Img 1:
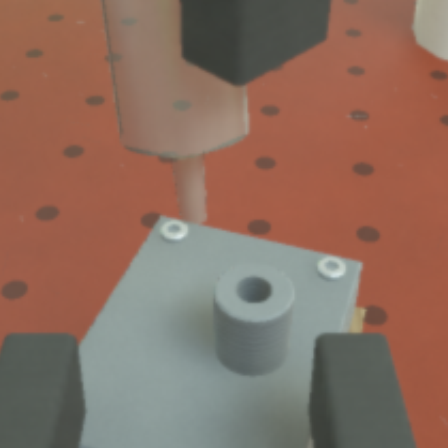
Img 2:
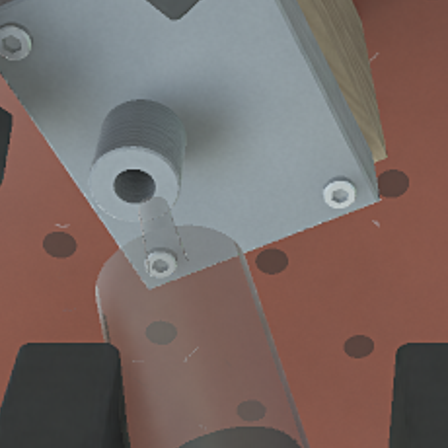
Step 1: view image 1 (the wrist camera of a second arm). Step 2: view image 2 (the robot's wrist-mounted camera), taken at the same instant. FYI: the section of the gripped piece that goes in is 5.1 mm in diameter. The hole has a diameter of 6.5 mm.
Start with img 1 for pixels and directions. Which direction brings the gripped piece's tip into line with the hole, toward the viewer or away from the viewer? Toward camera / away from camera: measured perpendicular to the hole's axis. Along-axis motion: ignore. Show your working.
Img 1: leading end at (193, 219), hole at (254, 289)
Img 2: leading end at (153, 207), hole at (134, 186)
Let g be the gap along the axis, d the offset away from img 1's camera, and s the offset to the right in img 1
s ≈ -10.0 mm
In img 1 it looks 10.4 mm out along the axis: 0.7 g + 0.72 d + 0.04 s = 10.4
In img 2 it looks 2.9 mm across the axis (right is positive): 0.83 d - 0.56 s = 2.9
Solving: g = 18.8 mm, d = -3.3 mm
So: away
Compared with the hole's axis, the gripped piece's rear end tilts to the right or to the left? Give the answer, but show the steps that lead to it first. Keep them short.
Leading end at (193, 219)
30 mm back along its center line: (173, 25)
If it were straight, that would be at (188, 44)
The difference has a component of 18.3 px to the left
At about 7.41 px/mm, that's 18.3 / 7.41 = 2.5 mm
Its rear end leans asin(2.5 / 30) = 5° that way, so its leading end points to the right
So: left
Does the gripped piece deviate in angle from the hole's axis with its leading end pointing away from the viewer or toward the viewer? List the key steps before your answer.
If it were straight, the gripped piece would be seen about 49° from end-on
It's seen about 65° from end-on
Its rear end leans 65 - 49 = 16° away from the viewer, so its leading end points toward the viewer
So: toward
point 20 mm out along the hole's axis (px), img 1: (257, 200)
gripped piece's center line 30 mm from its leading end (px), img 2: (199, 381)
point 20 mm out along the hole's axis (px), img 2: (120, 267)
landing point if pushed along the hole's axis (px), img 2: (163, 135)
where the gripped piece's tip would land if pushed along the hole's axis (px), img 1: (196, 303)
